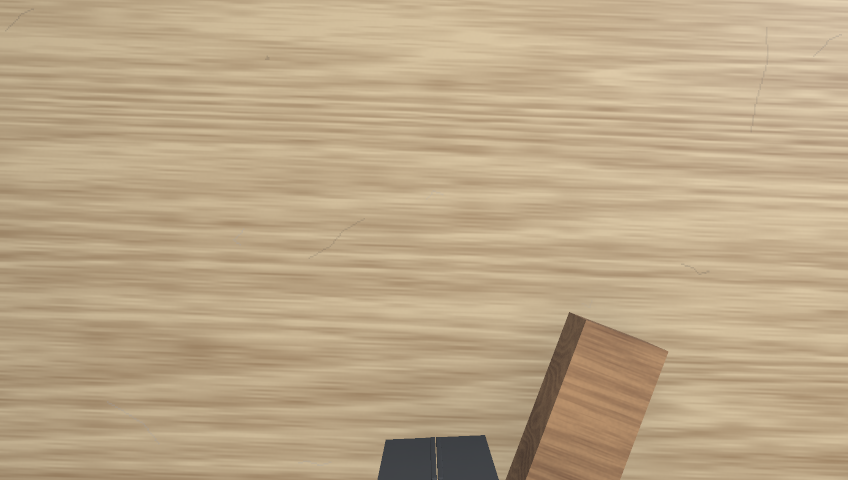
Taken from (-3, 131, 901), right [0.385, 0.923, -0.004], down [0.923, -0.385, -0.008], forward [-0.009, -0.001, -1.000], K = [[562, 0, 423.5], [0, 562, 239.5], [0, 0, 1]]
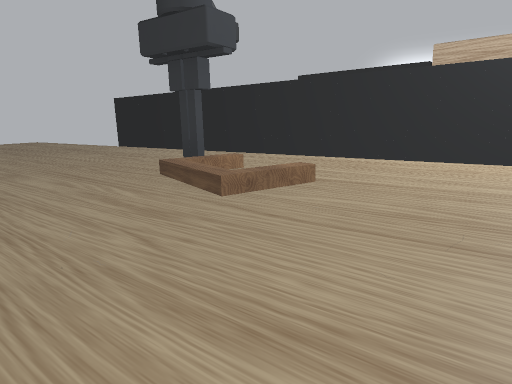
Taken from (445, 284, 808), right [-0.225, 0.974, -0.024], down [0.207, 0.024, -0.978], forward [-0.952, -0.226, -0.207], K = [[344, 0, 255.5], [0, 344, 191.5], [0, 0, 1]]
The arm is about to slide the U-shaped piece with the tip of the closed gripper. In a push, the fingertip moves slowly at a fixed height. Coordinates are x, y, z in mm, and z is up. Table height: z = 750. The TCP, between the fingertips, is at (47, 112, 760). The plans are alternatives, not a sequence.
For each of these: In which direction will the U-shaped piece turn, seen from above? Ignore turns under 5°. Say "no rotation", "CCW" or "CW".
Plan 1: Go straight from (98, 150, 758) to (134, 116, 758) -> CCW
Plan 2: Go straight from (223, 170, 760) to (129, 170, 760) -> CCW
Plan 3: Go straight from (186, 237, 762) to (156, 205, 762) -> no rotation
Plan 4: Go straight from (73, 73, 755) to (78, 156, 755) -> CW
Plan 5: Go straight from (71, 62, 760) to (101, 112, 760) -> no rotation
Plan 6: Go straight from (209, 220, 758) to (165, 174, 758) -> CW
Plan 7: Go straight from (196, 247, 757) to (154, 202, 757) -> no rotation
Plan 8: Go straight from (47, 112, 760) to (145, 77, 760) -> CCW
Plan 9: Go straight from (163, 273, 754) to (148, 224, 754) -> no rotation
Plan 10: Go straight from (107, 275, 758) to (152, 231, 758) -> CW
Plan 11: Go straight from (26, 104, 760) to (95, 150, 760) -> no rotation
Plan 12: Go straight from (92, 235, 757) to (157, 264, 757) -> CW
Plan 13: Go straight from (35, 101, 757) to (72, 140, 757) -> no rotation
